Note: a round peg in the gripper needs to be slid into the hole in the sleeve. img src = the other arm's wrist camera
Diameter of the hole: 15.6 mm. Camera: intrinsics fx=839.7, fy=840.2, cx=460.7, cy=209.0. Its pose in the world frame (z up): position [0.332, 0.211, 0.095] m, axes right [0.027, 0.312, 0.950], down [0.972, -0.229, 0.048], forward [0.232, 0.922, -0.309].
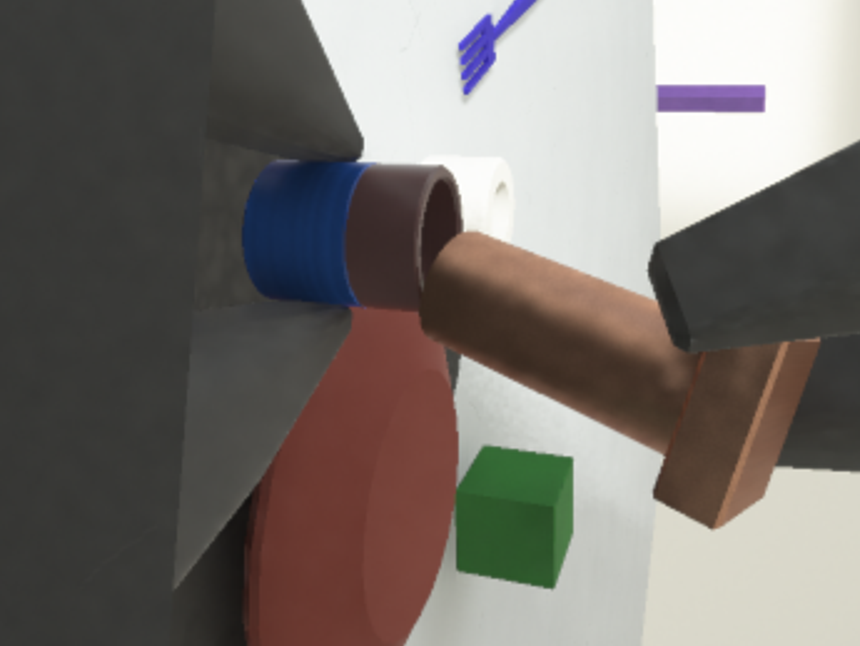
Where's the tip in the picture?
(457, 286)
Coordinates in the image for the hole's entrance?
(442, 239)
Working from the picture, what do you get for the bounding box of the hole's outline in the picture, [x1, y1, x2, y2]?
[422, 179, 459, 299]
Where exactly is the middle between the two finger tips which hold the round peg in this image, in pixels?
(653, 362)
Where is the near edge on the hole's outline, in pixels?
(422, 236)
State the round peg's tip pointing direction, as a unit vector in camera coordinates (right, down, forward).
[-0.79, -0.30, 0.53]
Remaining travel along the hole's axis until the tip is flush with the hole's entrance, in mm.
2.9 mm
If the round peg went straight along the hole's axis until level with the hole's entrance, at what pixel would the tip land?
(435, 284)
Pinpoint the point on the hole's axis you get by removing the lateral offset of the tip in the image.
(463, 240)
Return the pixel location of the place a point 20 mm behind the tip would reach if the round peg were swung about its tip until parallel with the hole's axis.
(615, 298)
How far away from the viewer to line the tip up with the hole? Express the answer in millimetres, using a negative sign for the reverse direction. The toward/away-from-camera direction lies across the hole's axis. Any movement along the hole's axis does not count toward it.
1.5
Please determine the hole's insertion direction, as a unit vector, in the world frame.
[-0.01, -0.02, -1.00]
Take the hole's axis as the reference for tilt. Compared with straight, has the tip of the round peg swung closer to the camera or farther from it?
farther
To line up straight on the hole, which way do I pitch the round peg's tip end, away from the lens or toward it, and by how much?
Toward the lens, 15.6°
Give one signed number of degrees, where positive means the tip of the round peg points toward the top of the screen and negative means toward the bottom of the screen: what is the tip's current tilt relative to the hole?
16.0
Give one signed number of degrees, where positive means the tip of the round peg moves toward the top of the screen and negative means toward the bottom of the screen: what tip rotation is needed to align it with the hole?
-16.0
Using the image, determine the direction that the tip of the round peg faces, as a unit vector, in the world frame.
[-0.19, 0.31, -0.93]
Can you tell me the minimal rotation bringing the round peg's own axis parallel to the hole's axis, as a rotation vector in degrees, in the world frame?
[-19, -11, 0]
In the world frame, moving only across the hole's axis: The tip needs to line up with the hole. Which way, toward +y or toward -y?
+y
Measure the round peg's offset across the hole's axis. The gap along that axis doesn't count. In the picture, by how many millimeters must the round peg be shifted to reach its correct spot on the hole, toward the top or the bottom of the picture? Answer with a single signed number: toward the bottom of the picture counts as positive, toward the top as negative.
-5.9 mm
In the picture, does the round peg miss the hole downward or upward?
It misses downward in the picture.
